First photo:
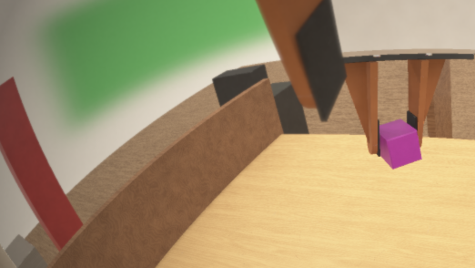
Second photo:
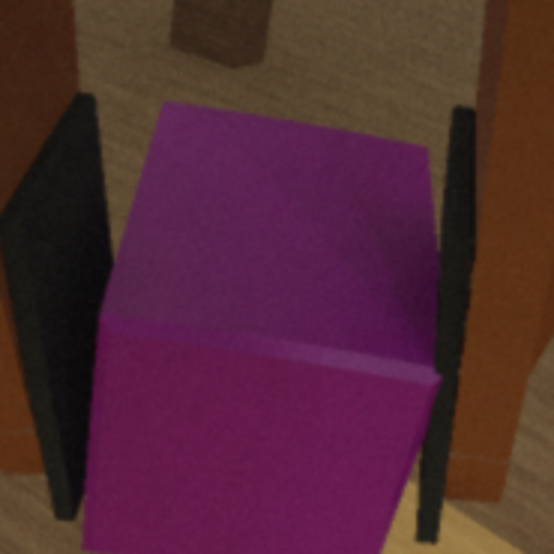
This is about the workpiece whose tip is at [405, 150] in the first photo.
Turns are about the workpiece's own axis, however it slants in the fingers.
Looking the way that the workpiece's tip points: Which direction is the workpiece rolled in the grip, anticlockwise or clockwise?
clockwise
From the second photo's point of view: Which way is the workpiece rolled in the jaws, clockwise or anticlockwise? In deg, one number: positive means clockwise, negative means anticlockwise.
10.8
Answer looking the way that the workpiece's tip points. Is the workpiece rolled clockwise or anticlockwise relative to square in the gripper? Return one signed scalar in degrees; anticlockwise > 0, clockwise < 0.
-10.8
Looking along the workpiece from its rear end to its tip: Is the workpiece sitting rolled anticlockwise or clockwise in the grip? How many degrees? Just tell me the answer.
clockwise, 10.8°
